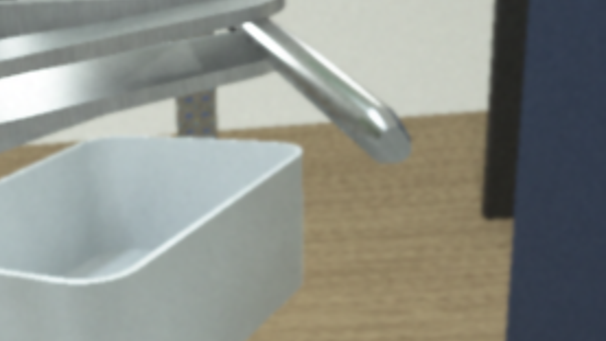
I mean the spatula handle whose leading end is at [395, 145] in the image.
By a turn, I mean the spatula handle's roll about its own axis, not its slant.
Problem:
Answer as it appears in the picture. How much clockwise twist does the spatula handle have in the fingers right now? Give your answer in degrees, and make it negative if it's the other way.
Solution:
-30

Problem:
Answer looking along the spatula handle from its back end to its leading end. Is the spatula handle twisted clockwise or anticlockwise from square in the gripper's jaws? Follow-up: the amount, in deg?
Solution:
clockwise, 30 deg

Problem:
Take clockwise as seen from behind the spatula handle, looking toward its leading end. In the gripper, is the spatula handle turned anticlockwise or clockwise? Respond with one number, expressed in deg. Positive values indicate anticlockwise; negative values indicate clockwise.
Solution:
-30
